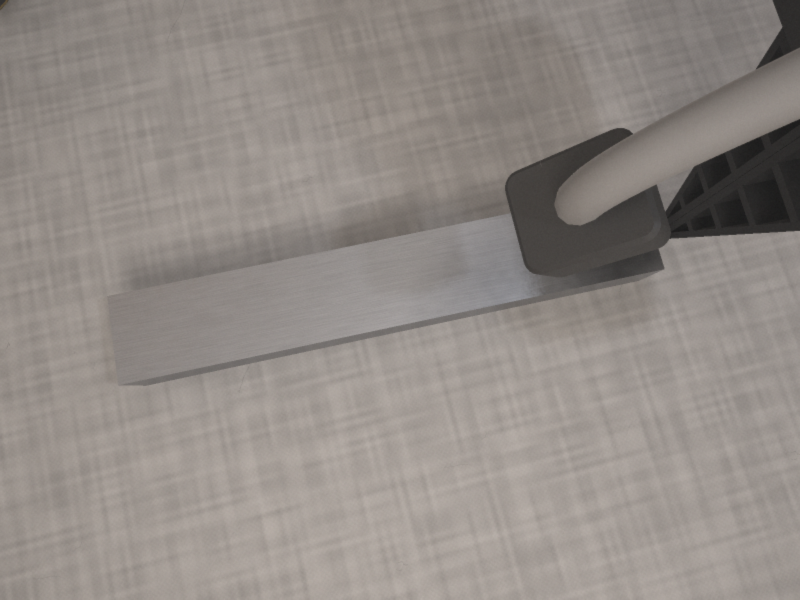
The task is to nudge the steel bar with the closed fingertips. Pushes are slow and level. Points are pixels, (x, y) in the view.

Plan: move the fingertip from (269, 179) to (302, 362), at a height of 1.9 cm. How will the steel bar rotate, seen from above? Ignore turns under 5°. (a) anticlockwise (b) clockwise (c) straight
a
